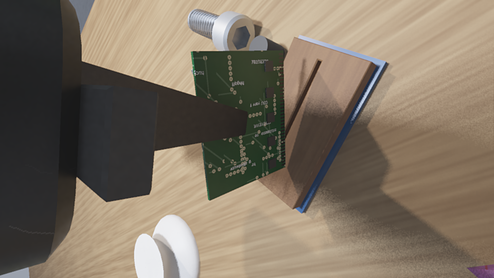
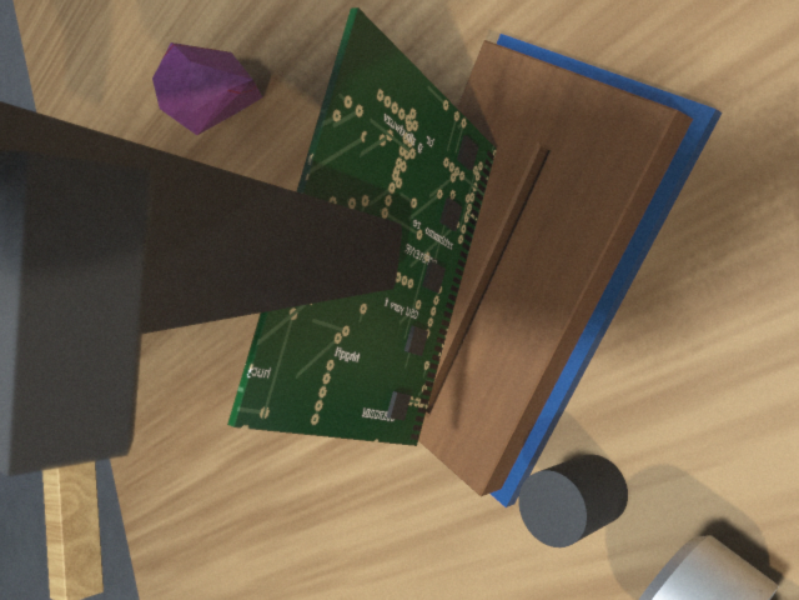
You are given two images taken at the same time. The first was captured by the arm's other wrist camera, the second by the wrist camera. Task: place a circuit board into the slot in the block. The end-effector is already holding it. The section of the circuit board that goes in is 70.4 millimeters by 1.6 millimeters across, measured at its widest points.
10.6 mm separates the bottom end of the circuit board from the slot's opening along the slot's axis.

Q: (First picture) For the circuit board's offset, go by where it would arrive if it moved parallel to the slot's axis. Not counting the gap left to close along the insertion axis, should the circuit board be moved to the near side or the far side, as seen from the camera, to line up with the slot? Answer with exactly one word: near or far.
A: near

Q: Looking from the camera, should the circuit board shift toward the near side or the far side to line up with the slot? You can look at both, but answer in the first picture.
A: Near side

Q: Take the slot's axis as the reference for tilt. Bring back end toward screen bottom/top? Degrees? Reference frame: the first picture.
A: Toward screen top, 15°

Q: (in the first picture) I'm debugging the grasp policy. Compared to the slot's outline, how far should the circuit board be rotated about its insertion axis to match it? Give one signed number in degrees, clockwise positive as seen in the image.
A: 20°

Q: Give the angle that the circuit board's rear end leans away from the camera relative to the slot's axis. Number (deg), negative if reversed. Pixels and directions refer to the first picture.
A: +7
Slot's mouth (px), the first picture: (293,115)
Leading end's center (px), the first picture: (283,112)
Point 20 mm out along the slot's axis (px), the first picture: (275,113)
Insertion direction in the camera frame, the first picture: [0.66, 0.00, 0.75]
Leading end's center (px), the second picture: (455,294)
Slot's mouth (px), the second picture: (479,288)
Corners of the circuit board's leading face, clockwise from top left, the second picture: (489,154), (495,155), (419,440), (413,438)
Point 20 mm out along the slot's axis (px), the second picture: (427,287)
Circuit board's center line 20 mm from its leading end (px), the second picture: (411,271)
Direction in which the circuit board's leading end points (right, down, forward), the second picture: [0.51, 0.23, 0.83]
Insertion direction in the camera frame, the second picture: [0.66, 0.00, 0.75]
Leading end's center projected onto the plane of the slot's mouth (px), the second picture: (481,294)
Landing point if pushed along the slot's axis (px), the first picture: (293,113)

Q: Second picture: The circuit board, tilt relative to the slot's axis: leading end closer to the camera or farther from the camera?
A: Farther

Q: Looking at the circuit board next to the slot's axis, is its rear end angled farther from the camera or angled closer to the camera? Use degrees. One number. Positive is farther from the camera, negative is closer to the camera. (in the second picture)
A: -9
